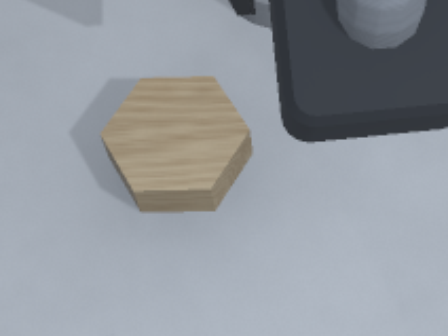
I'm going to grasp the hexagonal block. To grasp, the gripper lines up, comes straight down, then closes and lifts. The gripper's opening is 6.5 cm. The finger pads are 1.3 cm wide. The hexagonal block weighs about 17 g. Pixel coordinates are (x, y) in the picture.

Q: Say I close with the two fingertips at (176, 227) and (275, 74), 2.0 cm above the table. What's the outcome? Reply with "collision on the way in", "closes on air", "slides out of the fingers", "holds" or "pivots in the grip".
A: closes on air
